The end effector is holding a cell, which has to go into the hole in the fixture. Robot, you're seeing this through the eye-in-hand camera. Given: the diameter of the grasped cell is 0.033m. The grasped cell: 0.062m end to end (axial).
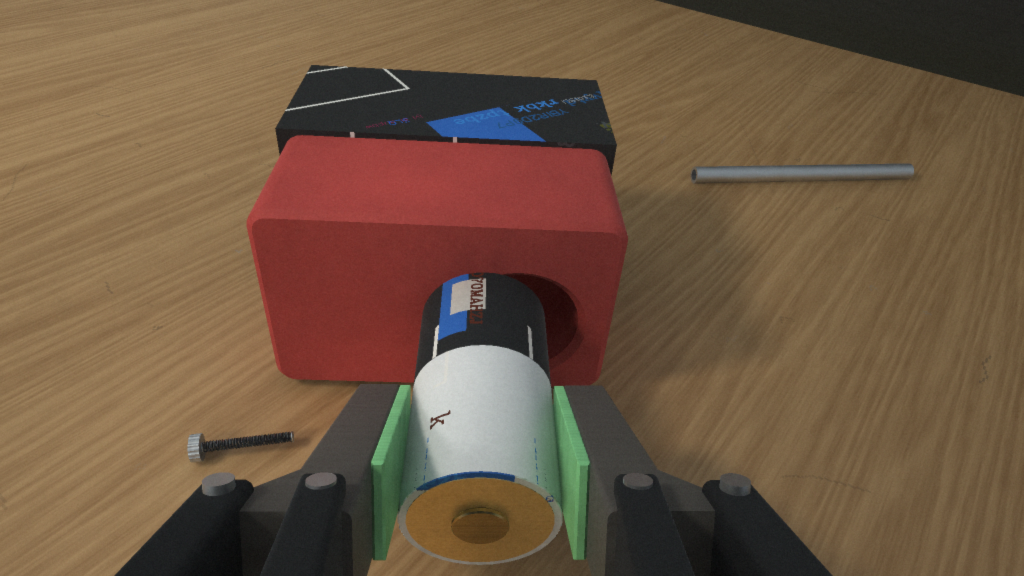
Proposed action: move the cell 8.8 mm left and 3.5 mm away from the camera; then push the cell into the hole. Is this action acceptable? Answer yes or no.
No. That move goes the wrong way. Shift the cell 8.8 mm right and 3.5 mm away from the camera. Then slide it straight in.
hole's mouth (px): [516, 328]
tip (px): [483, 319]
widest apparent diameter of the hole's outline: 125 px
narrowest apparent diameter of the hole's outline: 93 px
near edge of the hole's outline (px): [516, 279]
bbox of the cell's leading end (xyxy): [422, 271, 544, 362]
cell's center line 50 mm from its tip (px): [481, 476]
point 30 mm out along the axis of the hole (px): [519, 413]
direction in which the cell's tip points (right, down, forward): [-0.02, -0.62, 0.78]

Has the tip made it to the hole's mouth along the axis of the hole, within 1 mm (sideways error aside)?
yes
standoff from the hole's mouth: 0.1 mm
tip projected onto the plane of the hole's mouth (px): [483, 319]
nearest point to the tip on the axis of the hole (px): [516, 328]
